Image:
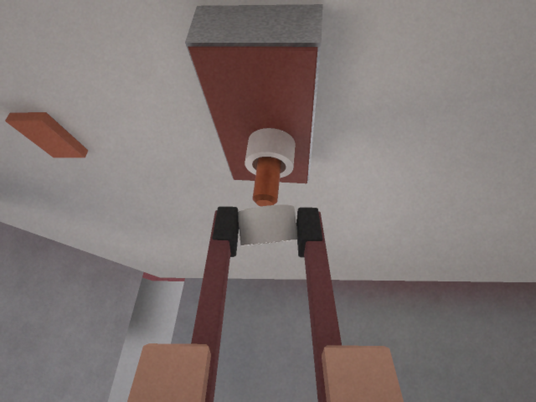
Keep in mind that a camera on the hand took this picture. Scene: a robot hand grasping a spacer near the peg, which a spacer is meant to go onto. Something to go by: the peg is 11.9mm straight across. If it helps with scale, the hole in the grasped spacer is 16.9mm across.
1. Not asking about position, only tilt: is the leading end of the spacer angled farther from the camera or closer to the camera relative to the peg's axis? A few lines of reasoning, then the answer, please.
Leading end at (265, 209)
10 mm back along its center line: (268, 232)
If it were straight, that would be at (263, 231)
The difference has a component of 2.3 px farther from the camera
At about 0.82 px/mm, that's 2.3 / 0.82 = 2.8 mm
Its tail end leans asin(2.8 / 10) = 16° that way, so its leading end points closer to the camera
Answer: Closer
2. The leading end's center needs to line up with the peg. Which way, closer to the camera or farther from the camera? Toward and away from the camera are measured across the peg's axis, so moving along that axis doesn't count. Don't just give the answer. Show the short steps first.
Leading end at (265, 209), peg at (264, 203)
Gap along the axis ≈ 7.7 mm
Pushed straight on, it lands at (267, 193)
Its miss has a component of 10.5 px closer to the camera
Scale that way ≈ 0.97 px/mm
Offset = 10.5 / 0.97 = 10.8 mm
Answer: Farther
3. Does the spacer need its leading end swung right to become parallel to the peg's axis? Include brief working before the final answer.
Leading end at (265, 209)
10 mm back along its center line: (268, 232)
If it were straight, that would be at (263, 231)
The difference has a component of 5.2 px right
At about 2.4 px/mm, that's 5.2 / 2.4 = 2.2 mm
Its tail end leans asin(2.2 / 10) = 13° that way, so its leading end points left
Answer: Yes
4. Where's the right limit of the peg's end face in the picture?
(272, 204)
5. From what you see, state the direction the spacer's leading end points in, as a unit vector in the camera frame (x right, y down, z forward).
[-0.11, -0.98, 0.15]
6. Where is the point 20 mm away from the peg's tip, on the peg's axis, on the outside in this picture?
(259, 244)
